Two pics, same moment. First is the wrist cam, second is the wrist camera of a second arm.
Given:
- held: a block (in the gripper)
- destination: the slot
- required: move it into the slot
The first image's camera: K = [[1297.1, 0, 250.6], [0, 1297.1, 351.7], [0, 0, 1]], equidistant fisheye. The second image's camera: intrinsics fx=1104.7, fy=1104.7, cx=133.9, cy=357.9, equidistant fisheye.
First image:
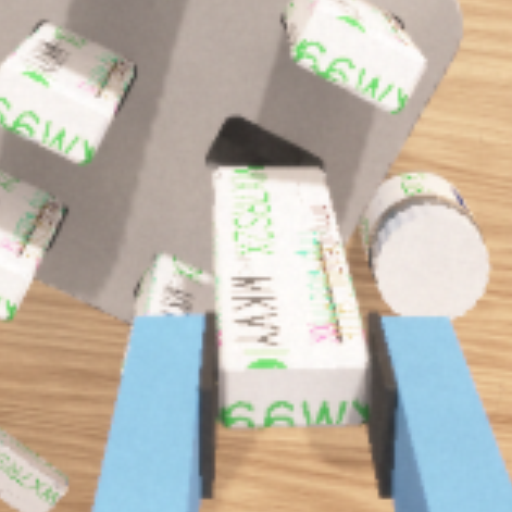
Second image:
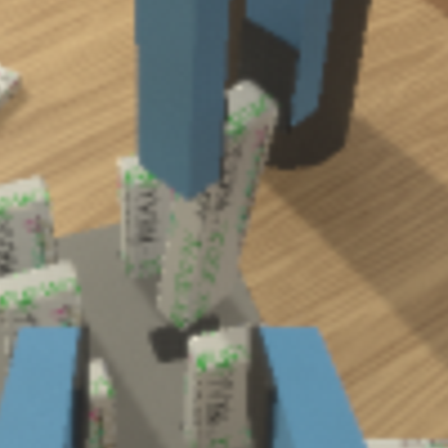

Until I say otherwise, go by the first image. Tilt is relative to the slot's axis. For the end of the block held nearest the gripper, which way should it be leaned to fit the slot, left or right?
left
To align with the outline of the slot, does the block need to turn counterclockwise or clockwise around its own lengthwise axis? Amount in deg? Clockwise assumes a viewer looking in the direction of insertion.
Clockwise, 28°
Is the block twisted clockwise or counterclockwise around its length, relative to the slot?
Counterclockwise
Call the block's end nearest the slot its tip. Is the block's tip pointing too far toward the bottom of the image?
No
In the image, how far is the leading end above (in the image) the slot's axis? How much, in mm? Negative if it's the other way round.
-1
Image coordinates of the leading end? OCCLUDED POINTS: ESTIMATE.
(267, 193)
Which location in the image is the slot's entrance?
(265, 164)
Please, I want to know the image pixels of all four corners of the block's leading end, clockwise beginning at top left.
(217, 171), (318, 170), (316, 214), (217, 215)
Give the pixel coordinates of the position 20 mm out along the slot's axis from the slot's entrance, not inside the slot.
(266, 193)
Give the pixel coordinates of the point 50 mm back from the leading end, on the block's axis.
(285, 325)
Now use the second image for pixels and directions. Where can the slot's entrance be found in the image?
(189, 338)
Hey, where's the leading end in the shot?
(193, 299)
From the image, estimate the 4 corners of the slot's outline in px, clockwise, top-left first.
(146, 330), (219, 312), (233, 346), (158, 365)
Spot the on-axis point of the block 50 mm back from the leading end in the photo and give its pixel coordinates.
(221, 171)
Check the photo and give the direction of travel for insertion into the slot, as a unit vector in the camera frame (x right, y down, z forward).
[0.02, 0.56, 0.83]
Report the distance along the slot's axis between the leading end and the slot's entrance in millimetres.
18 mm
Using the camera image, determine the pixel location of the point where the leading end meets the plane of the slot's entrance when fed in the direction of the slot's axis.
(192, 339)
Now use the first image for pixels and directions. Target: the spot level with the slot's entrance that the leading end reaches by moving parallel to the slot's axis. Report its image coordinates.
(266, 167)
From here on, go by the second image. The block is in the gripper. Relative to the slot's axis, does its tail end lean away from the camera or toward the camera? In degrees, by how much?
Toward, 2°
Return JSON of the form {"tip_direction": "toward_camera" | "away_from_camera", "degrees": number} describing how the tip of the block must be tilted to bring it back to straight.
{"tip_direction": "toward_camera", "degrees": 2}
